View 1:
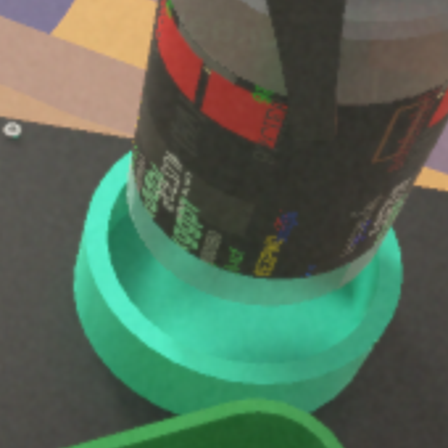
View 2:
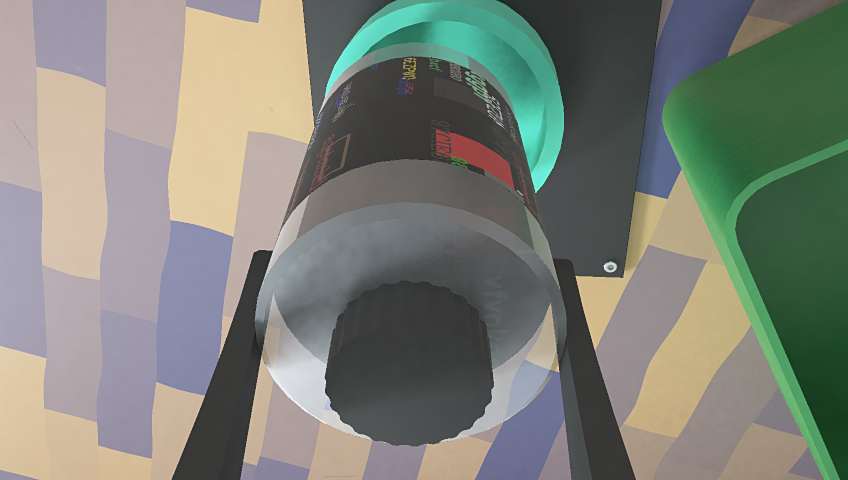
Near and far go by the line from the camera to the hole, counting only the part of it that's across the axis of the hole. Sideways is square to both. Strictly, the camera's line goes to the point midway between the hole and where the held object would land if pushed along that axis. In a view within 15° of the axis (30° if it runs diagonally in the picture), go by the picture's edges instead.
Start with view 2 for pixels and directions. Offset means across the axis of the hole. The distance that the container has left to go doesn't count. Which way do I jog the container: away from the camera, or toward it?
toward
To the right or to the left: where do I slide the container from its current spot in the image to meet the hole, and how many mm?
To the right, 6.4 mm
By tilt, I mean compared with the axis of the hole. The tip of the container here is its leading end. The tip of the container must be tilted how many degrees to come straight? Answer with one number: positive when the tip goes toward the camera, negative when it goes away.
-2°
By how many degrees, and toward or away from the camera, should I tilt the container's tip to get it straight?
2 degrees, away from the camera.
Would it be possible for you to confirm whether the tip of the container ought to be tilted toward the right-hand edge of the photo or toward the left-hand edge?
It ought to be tilted toward the right-hand edge.
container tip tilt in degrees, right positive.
-6
